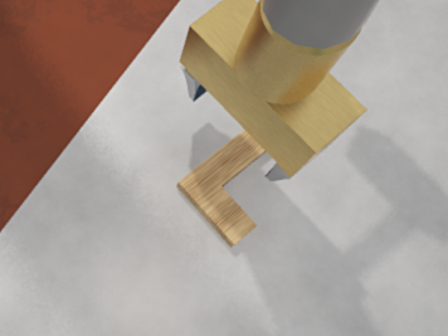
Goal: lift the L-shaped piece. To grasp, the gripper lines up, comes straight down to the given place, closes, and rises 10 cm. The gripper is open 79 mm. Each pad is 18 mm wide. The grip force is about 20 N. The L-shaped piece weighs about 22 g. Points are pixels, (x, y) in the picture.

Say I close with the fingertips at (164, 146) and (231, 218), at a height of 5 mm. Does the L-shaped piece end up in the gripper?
No.
